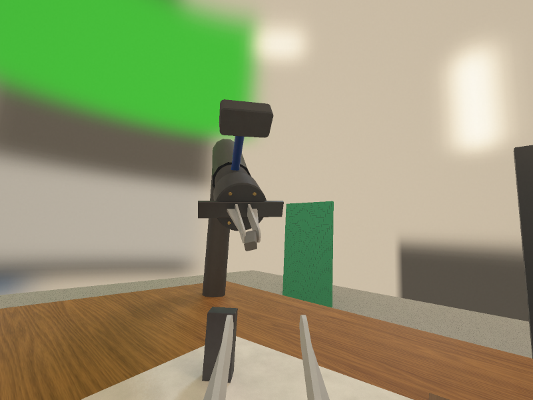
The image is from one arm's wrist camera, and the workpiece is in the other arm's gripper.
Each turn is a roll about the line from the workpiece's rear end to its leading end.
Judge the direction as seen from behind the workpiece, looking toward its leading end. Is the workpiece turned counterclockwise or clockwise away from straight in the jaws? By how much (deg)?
clockwise, 15°
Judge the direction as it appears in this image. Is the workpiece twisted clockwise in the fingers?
no
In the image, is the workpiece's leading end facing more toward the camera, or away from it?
toward
